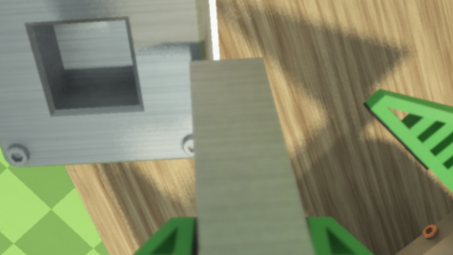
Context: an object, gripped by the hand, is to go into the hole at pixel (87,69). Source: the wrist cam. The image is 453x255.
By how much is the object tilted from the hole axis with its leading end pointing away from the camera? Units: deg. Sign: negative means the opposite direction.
-6

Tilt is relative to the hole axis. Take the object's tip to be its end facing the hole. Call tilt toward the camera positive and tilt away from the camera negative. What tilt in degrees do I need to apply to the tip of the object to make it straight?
-6°

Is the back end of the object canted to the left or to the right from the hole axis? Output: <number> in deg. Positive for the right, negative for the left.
6

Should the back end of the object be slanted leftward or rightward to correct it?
It should be slanted leftward.

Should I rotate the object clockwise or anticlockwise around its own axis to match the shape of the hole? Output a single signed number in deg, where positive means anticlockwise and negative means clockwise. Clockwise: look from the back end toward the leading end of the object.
2

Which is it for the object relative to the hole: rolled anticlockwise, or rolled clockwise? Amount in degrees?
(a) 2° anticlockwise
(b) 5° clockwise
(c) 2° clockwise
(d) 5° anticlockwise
c
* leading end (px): [226, 90]
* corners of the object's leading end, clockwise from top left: [188, 60], [262, 56], [260, 117], [193, 121]
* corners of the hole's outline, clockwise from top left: [31, 27], [124, 21], [138, 107], [54, 112]
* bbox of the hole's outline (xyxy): [31, 21, 138, 112]
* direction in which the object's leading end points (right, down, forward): [-0.07, -0.67, 0.74]
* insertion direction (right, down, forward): [0.00, -0.58, 0.82]
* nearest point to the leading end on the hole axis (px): [79, 84]
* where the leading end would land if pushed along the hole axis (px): [226, 75]
